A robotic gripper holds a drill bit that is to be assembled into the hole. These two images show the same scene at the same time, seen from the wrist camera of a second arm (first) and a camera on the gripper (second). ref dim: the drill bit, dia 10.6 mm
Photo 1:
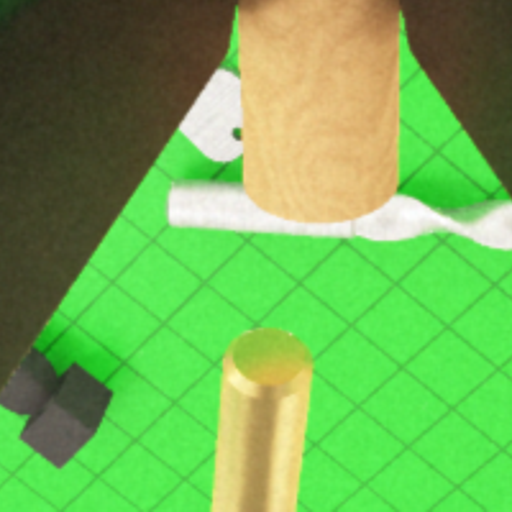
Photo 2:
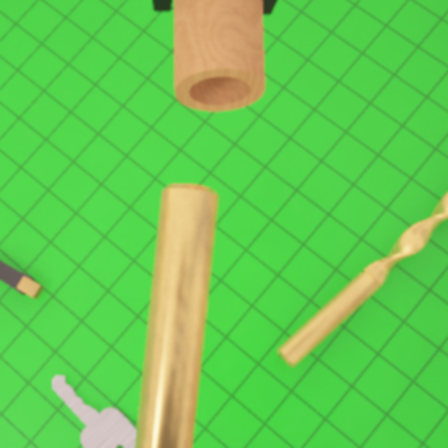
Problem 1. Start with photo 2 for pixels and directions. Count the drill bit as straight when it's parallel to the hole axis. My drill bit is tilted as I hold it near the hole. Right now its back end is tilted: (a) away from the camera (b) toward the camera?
a

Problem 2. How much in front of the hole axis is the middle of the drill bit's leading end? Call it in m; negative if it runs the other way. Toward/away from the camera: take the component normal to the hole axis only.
0.0048

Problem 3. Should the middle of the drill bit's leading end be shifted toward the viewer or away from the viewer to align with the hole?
Away

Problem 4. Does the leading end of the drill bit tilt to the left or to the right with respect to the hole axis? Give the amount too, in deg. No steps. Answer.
Right, 7 degrees

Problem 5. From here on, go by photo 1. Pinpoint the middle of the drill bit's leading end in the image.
(269, 356)

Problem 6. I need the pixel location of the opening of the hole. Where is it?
(321, 180)

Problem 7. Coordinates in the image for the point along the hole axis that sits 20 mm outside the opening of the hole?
(322, 325)

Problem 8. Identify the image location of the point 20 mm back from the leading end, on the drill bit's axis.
(257, 469)

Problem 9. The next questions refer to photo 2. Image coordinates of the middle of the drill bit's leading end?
(190, 188)

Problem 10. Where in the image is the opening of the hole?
(219, 91)

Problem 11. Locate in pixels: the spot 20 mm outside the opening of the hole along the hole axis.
(221, 189)

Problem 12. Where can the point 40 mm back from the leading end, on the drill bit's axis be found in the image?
(168, 404)

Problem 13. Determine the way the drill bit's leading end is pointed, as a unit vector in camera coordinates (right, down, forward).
[0.10, -0.99, 0.00]

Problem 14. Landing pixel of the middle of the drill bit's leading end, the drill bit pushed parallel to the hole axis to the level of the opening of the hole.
(189, 80)

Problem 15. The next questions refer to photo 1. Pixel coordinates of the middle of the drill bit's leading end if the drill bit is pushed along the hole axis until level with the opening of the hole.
(264, 200)

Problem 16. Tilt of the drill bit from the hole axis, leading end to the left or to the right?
Right

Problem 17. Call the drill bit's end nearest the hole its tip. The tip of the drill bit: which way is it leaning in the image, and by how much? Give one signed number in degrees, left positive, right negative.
-6°
